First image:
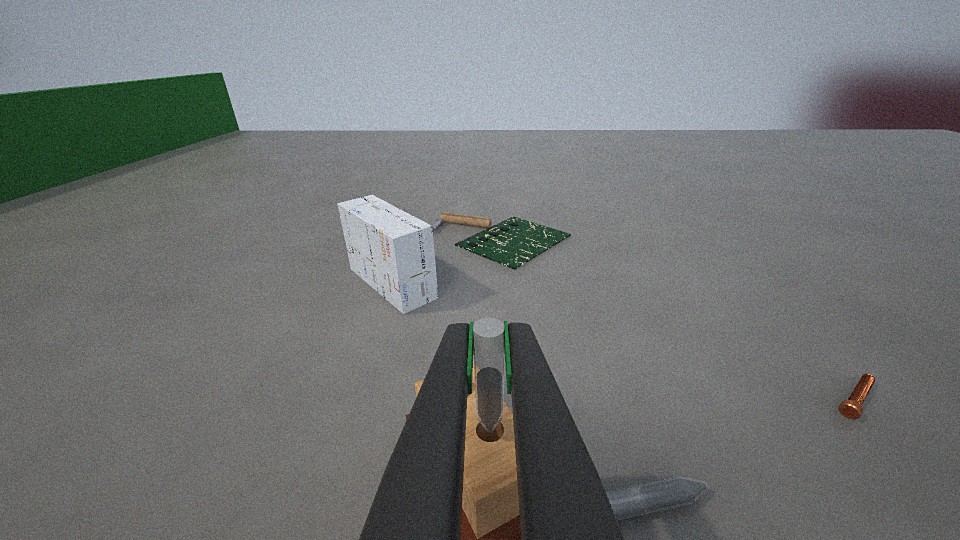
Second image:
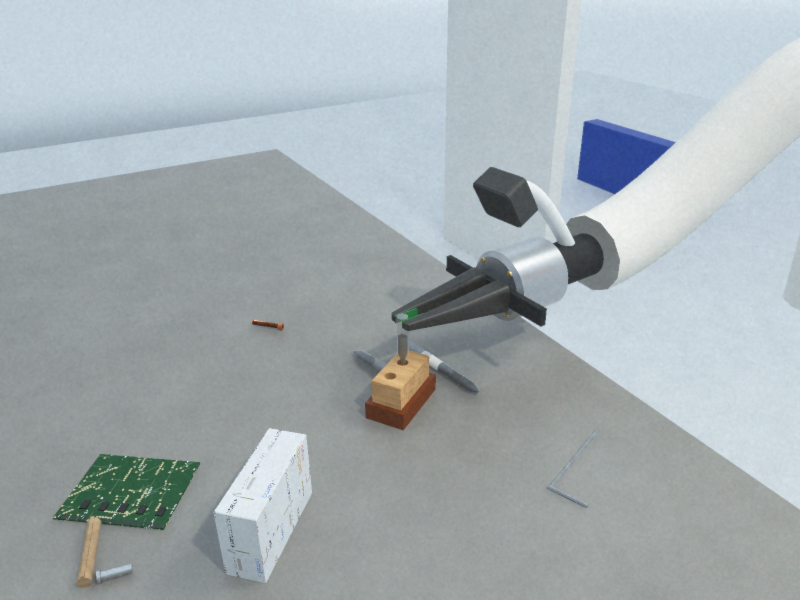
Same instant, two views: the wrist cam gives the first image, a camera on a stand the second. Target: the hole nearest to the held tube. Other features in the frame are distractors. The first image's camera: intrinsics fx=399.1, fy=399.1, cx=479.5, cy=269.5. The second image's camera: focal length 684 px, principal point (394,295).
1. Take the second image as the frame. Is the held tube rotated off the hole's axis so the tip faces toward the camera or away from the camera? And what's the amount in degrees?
0 deg
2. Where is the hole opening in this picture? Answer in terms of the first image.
(490,429)
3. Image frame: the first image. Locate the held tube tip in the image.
(489,430)
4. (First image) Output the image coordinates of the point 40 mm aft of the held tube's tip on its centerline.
(488,338)
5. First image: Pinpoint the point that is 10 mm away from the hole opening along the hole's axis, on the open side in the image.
(489,409)
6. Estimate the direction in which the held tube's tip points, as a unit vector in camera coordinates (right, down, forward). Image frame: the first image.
[0.02, 0.87, 0.50]
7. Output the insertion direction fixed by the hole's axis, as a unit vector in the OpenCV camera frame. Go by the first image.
[0.02, 0.87, 0.50]
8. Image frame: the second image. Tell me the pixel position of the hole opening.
(402,362)
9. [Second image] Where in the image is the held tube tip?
(402,362)
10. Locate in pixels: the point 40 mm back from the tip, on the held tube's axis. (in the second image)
(402,321)
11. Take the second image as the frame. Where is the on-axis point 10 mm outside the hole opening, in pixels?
(402,352)
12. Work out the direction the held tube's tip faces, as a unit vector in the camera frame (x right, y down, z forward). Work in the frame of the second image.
[0.02, 0.88, 0.48]
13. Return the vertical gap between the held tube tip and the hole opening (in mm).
0.2 mm
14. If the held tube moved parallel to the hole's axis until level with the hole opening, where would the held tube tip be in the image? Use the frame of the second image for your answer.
(402,362)
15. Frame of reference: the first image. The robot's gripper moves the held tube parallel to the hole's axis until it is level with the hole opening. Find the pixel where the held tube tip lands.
(489,430)
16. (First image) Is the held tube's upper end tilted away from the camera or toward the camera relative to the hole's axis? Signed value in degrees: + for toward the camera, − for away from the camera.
0
